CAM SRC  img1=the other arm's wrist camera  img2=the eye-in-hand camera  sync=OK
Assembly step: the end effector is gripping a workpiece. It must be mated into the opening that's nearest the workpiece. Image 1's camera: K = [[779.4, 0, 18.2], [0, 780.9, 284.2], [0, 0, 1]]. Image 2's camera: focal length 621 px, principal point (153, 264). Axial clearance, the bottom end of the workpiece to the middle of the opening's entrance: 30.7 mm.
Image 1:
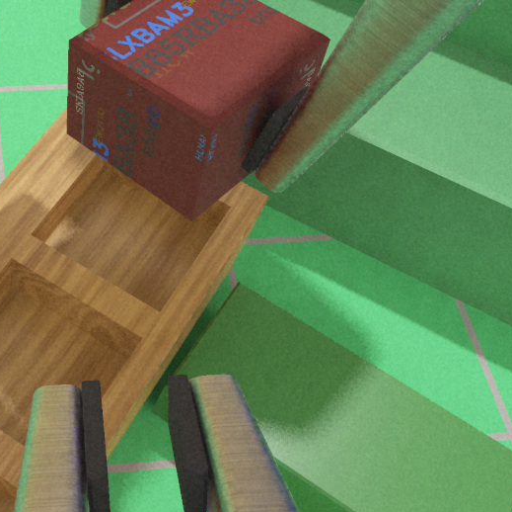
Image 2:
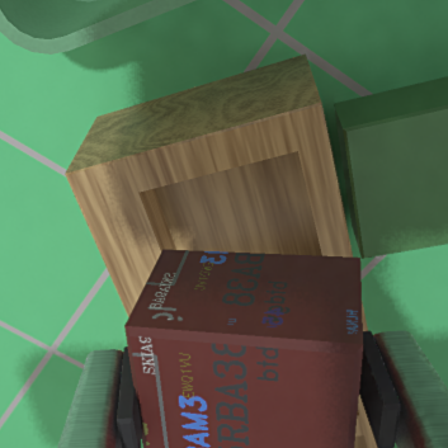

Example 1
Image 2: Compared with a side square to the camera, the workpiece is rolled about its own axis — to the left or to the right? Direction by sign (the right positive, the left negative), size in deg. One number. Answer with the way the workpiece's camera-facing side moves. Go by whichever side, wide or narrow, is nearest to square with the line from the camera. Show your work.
Across its leading end, its midline runs from (177, 322) to (348, 335)
Square to the camera, that would run from (177, 311) to (346, 347)
So it's rolled about 10° to the left
Answer: -10
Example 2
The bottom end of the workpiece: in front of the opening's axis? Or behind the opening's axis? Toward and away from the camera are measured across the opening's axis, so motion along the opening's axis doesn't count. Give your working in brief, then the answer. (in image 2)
Image 2: leading end at (259, 328), opening at (236, 241)
Image 1: leading end at (180, 137), opening at (132, 220)
Let g be the gap along the axis, d the offset away from image 2's camera, and s the offset to the right in image 2
s ≈ 4.0 mm
In image 2 it looks 14.3 mm out along the axis: 0.51 g + 0.86 d - 0.03 s = 14.3
In image 1 it looks 16.8 mm out along the axis: 0.57 g - 0.71 d - 0.42 s = 16.8
Solving: g = 30.7 mm, d = -1.4 mm
Answer: In front
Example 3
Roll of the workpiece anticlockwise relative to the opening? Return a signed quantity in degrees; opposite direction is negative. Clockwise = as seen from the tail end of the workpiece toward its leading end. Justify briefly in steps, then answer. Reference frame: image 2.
Across its leading end, its midline runs from (177, 322) to (348, 335)
Matched to the opening, that would run from (180, 337) to (347, 319)
So it's rolled about 13° clockwise
Answer: -13
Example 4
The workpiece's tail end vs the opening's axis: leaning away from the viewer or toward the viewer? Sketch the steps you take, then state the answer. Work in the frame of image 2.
Leading end at (259, 328)
20 mm back along its center line: (242, 415)
If it were straight, that would be at (263, 420)
The difference has a component of 3.7 px toward the viewer
At about 5.16 px/mm, that's 3.7 / 5.16 = 0.7 mm
Its tail end leans asin(0.7 / 20) = 2° that way, so its leading end points away from the viewer
Answer: Toward
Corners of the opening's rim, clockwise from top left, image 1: (108, 139), (231, 206), (159, 312), (30, 234)
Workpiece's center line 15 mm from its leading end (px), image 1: (192, 71)
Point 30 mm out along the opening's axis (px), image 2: (235, 333)
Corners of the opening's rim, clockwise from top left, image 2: (138, 192), (297, 151), (329, 287), (185, 315)
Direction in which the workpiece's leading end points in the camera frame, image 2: [0.26, -0.51, 0.82]
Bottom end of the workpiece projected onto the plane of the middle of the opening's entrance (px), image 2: (256, 234)
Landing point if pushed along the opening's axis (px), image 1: (150, 228)
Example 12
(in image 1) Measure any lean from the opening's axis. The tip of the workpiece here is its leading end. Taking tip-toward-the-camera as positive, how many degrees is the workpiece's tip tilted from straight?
6 degrees
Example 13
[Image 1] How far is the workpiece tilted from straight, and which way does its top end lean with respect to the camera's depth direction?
6 degrees, top end away from the camera
